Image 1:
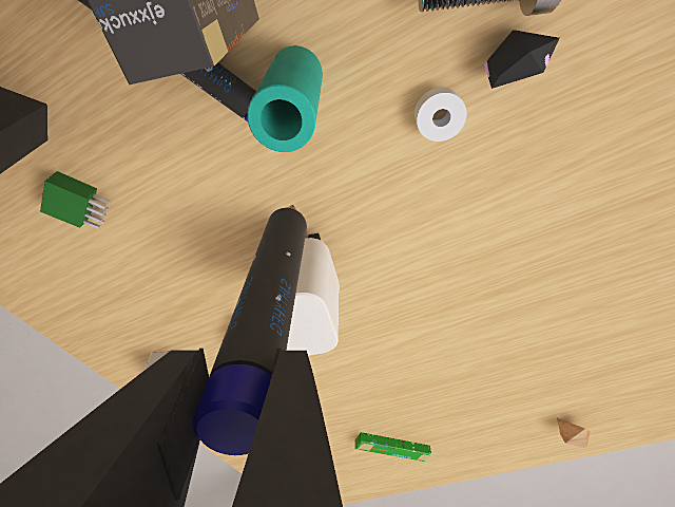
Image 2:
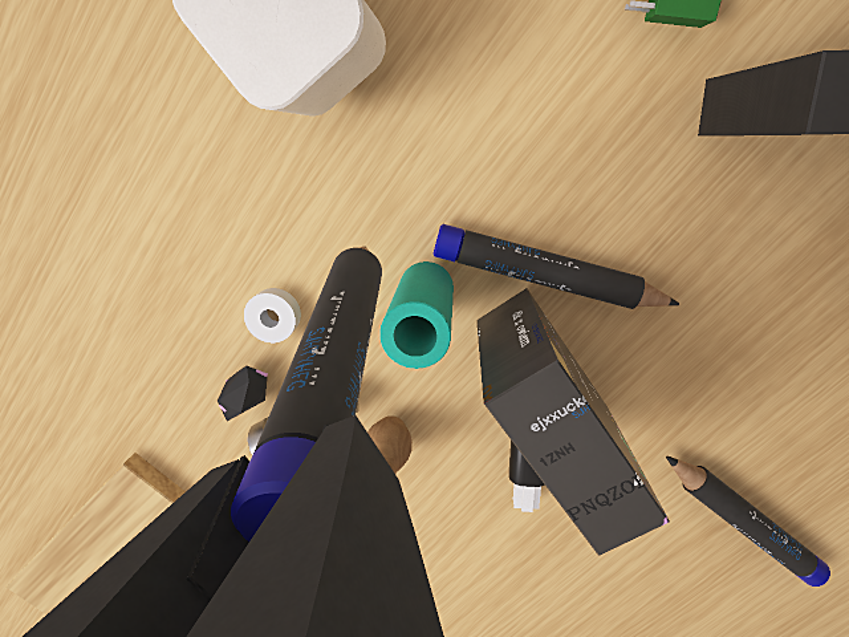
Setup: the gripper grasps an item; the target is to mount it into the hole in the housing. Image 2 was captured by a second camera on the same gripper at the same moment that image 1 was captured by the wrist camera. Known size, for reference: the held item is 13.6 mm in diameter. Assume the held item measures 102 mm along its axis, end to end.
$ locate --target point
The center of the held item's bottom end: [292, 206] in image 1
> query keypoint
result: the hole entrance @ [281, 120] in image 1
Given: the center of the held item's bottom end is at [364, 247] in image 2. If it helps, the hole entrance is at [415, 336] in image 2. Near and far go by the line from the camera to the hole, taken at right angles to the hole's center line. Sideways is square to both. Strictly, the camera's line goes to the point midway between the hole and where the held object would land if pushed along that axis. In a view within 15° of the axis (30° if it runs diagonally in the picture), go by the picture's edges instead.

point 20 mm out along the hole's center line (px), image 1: [273, 144]
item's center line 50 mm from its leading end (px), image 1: [274, 273]
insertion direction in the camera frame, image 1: [0.01, -0.62, 0.78]
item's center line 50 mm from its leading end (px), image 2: [340, 328]
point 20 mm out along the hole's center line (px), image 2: [409, 361]
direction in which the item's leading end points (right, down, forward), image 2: [0.00, -0.48, 0.88]
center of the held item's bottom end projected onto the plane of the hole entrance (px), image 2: [365, 246]
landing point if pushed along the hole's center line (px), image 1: [293, 203]
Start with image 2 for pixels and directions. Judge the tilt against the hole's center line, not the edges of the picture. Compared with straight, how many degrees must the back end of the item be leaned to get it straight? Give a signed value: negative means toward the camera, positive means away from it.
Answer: -6.8°
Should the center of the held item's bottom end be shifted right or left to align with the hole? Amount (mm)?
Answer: right, 26 mm
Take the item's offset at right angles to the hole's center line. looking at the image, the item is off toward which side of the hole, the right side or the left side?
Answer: the left side
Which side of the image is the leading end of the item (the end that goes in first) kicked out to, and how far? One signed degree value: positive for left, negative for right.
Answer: 7.0°
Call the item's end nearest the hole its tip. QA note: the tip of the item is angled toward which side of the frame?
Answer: Left
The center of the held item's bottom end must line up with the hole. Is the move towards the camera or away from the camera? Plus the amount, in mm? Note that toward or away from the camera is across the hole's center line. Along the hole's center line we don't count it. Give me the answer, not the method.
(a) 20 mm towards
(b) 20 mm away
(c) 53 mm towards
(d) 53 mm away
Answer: b
